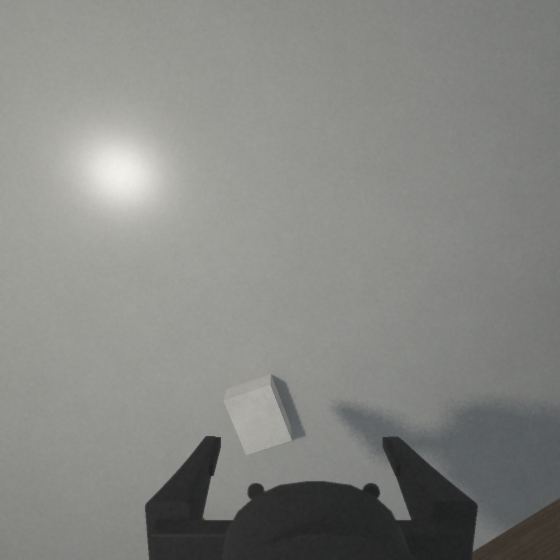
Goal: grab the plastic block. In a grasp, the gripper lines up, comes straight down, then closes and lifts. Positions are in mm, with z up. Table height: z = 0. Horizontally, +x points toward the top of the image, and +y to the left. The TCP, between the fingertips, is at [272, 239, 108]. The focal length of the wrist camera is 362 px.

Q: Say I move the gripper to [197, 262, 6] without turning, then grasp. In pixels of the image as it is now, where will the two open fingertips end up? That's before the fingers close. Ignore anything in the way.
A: [214, 447] and [309, 447]

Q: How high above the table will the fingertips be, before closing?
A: 6 mm

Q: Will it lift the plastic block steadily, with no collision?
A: No.

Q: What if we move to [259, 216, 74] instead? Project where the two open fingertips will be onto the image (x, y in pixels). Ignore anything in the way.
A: [272, 424] and [405, 424]

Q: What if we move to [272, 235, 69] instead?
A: [239, 397] and [369, 397]

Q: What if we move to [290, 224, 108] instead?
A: [252, 406] and [417, 406]

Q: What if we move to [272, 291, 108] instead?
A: [104, 441] and [265, 441]

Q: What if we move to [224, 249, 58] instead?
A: [219, 462] and [338, 462]

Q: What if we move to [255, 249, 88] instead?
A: [207, 447] and [348, 447]

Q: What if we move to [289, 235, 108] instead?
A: [228, 407] and [392, 407]

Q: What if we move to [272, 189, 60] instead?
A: [319, 390] and [444, 390]
